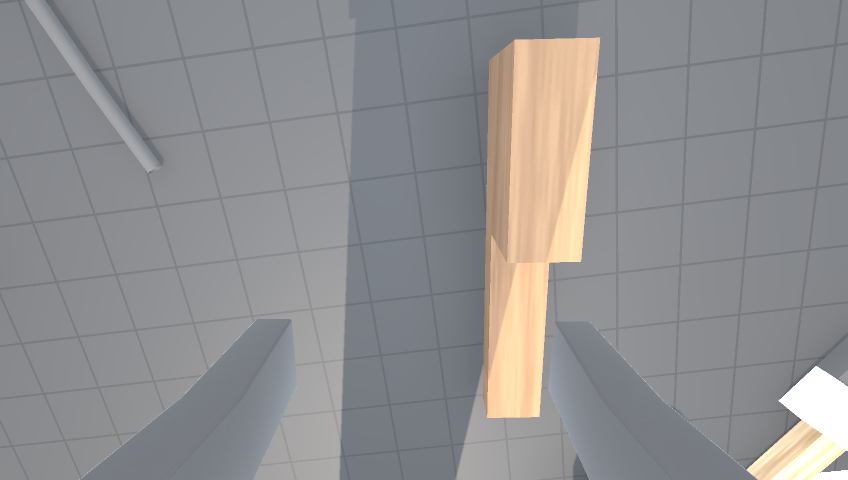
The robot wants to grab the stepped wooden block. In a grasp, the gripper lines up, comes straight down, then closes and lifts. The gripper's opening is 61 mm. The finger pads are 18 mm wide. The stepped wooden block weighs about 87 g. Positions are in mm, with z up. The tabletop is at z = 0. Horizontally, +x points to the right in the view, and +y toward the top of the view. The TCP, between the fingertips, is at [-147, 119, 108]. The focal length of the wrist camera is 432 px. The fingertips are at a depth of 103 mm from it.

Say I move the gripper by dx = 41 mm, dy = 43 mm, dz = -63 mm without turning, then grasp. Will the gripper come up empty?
No

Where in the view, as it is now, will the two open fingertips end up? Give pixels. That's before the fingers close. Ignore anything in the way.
[454, 148] and [628, 149]

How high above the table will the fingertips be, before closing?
44 mm

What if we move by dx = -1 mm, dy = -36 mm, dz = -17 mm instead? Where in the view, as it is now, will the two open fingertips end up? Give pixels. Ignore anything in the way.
[316, 429] and [520, 430]

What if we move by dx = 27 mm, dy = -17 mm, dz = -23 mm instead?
[412, 363] and [615, 364]
